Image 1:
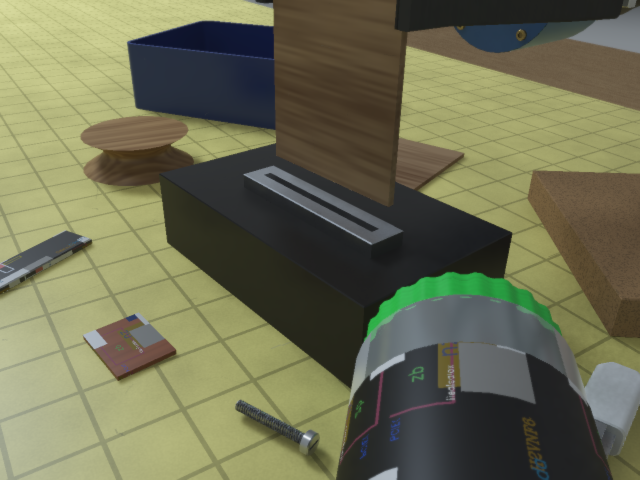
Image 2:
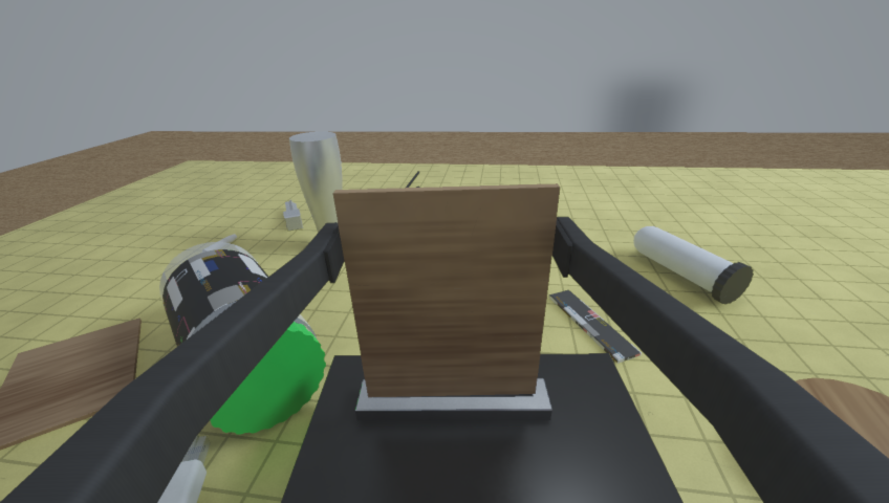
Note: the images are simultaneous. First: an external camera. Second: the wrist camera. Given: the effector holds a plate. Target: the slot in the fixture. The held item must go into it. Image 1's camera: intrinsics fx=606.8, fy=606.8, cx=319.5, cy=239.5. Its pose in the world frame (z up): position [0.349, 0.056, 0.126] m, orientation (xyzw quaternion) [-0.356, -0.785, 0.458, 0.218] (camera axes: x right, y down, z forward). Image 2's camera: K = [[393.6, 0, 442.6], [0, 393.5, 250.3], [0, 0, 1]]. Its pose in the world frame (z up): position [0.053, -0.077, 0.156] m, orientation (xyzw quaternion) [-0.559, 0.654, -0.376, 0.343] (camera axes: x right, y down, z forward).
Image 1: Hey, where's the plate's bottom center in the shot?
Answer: (329, 178)

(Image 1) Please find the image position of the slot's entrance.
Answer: (316, 199)

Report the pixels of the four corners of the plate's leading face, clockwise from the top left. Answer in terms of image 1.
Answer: (276, 155), (281, 154), (393, 205), (387, 207)

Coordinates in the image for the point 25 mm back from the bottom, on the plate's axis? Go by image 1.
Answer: (331, 120)

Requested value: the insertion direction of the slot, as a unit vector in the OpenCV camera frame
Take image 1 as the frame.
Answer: [-0.02, 0.87, 0.49]

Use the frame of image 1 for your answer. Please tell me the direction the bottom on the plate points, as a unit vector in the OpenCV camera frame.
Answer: [-0.02, 0.87, 0.49]

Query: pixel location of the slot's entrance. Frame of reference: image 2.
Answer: (452, 393)

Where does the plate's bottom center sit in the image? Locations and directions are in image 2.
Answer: (451, 393)

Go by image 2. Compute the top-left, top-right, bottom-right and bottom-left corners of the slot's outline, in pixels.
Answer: (374, 390), (532, 389), (533, 396), (372, 397)

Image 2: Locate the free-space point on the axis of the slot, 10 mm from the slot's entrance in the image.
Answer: (452, 377)

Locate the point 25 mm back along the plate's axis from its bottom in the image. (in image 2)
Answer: (450, 347)

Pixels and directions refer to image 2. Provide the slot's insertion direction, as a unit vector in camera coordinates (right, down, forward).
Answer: [0.03, 0.88, 0.48]

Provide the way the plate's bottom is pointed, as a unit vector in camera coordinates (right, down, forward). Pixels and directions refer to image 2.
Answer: [0.03, 0.88, 0.48]

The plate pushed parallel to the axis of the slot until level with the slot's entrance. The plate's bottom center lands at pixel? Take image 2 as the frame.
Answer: (451, 406)

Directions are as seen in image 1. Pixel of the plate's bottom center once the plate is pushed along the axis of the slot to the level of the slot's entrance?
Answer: (329, 195)

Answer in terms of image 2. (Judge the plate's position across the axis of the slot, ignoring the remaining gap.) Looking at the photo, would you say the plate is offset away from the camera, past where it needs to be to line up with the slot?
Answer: No

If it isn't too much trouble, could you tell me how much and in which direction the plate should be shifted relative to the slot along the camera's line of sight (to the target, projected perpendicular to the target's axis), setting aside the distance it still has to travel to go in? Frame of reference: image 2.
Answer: 6.8 mm away from the camera

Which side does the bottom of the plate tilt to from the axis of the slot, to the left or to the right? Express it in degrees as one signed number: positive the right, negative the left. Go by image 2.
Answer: 0

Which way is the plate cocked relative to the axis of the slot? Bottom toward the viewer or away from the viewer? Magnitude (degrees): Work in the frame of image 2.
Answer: 0°

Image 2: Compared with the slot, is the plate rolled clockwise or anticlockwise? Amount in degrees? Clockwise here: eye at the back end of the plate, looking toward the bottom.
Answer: anticlockwise, 1°

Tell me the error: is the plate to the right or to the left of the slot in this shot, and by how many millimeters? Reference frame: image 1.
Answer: To the right, 5.4 millimeters
